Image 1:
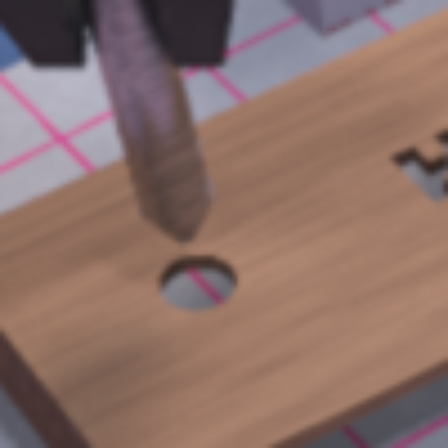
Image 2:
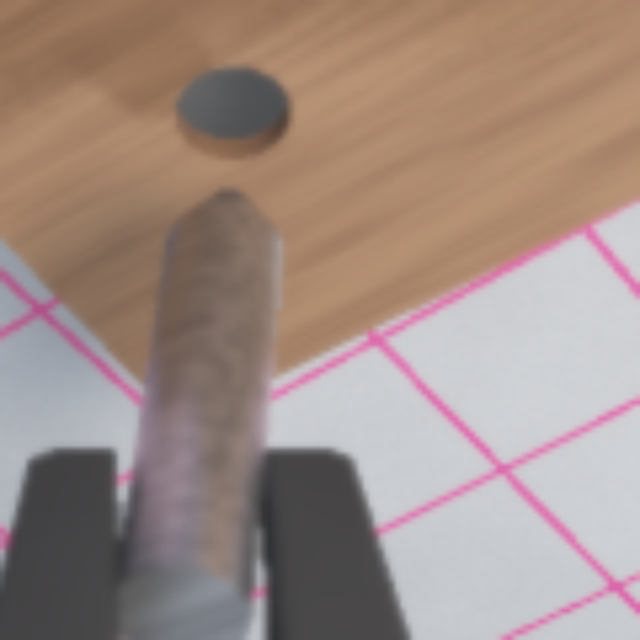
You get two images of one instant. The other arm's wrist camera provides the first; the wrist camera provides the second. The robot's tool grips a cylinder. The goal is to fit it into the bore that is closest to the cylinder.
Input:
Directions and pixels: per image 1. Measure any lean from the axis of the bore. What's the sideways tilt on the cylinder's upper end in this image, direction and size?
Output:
Left, 6°
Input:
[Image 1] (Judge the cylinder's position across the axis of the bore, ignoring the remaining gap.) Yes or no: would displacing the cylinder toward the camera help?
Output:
No
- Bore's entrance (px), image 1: (197, 282)
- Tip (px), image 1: (184, 233)
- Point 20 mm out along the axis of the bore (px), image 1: (183, 157)
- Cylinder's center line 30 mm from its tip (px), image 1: (130, 31)
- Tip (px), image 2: (229, 205)
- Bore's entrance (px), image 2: (233, 113)
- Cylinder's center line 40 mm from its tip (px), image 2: (181, 613)
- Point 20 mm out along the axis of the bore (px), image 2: (245, 285)
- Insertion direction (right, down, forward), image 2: [-0.01, -0.64, 0.77]
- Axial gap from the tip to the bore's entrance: 9.5 mm
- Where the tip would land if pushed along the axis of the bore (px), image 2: (224, 128)
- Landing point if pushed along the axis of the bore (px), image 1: (191, 291)
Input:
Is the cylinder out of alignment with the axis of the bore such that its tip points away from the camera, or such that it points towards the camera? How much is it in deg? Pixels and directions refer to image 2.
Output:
Away, 2°
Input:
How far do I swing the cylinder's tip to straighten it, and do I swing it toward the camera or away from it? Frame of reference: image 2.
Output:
2°, toward the camera
